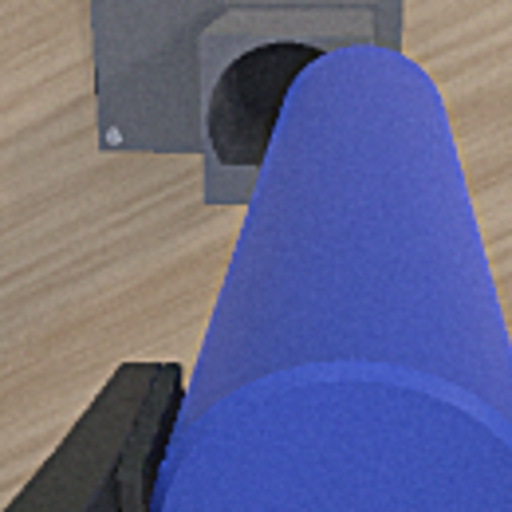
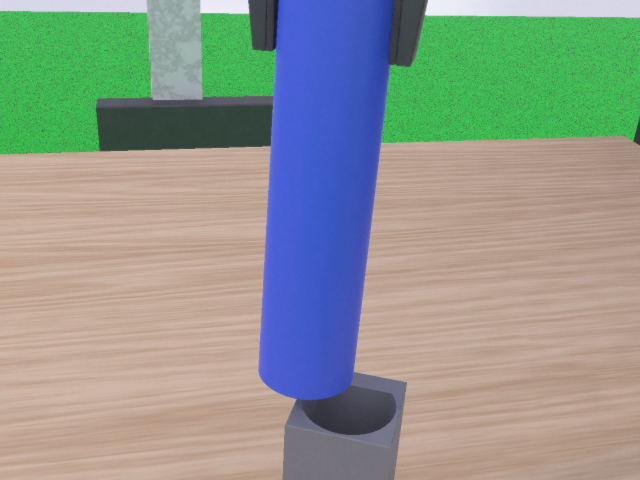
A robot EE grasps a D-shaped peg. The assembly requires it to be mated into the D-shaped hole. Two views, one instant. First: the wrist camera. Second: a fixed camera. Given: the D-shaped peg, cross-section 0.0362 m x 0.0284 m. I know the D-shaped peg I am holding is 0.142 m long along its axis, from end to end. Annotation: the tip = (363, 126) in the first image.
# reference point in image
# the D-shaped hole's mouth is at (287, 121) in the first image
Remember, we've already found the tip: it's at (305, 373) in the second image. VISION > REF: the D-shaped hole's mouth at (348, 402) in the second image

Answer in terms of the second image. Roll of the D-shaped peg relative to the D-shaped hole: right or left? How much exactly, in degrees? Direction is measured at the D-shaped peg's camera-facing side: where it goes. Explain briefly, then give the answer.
Across its tip, its midline runs from (263, 364) to (348, 382)
Matched to the D-shaped hole, that would run from (263, 364) to (348, 382)
So it's rolled about 0°
=> 0 deg
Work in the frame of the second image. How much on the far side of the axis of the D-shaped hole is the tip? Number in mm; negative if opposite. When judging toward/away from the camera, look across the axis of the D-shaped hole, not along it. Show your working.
Tip at (305, 373), D-shaped hole at (348, 402)
Gap along the axis ≈ 10.6 mm
Pushed straight in, it lands at (304, 395)
Its miss has a component of 3.5 px away from the camera
Scale that way ≈ 1.67 px/mm
Offset = 3.5 / 1.67 = 2.1 mm
=> 2.1
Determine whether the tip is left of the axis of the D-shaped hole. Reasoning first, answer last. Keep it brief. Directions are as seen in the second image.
Tip at (305, 373), D-shaped hole at (348, 402)
Gap along the axis ≈ 10.6 mm
Pushed straight in, it lands at (304, 395)
Its miss has a component of 44.6 px left
Scale that way ≈ 2.6 px/mm
Offset = 44.6 / 2.6 = 17.2 mm
=> yes
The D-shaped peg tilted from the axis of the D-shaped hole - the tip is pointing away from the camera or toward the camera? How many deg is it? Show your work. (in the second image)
Tip at (305, 373)
50 mm back along its center line: (316, 254)
If it were straight, that would be at (311, 257)
The difference has a component of 3.8 px away from the camera
At about 1.36 px/mm, that's 3.8 / 1.36 = 2.8 mm
Its tail end leans asin(2.8 / 50) = 3° that way, so its tip points toward the camera
=> toward, 3 deg
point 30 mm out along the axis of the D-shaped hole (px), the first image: (277, 151)
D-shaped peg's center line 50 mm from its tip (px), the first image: (361, 202)
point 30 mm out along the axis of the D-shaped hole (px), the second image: (354, 337)
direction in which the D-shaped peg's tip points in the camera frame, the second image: [-0.08, 0.91, 0.42]
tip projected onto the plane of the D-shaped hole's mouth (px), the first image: (363, 117)
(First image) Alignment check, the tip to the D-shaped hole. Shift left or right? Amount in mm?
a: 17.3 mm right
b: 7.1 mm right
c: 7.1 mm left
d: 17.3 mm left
d
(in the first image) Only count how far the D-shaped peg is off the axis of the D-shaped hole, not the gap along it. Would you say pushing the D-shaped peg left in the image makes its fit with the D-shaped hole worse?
No
